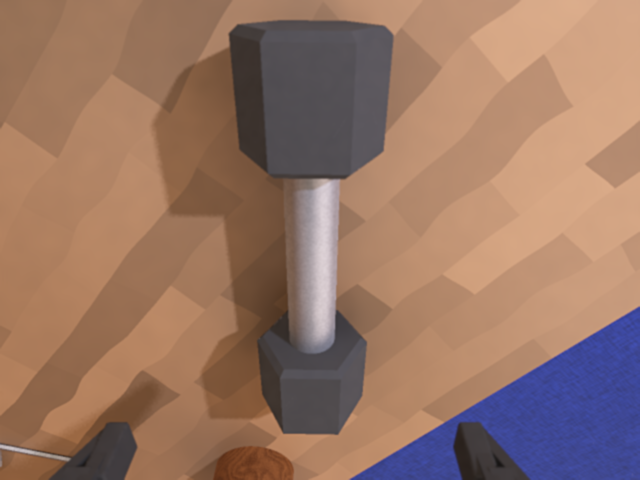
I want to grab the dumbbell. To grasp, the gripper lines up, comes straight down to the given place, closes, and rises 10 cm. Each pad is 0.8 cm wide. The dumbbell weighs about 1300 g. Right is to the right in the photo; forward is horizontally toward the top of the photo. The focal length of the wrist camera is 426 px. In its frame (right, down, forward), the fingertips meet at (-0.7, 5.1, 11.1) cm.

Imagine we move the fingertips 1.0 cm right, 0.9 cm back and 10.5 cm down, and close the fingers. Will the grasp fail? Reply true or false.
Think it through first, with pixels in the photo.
Open fingertips: (242, 251) and (415, 249)
Their height above the table: 2.0 cm
Way in: clear.
The fingers overlap it by 1.8 cm from their tips.
Width at the pads: 2.4 cm
Once gripped, the pads press on it head-on.
Weight: about 1300 g
Center of mass: (311, 258), 0.1 cm horizontally from the middle of where it's gripped
The pads can hold that.
Answer: false
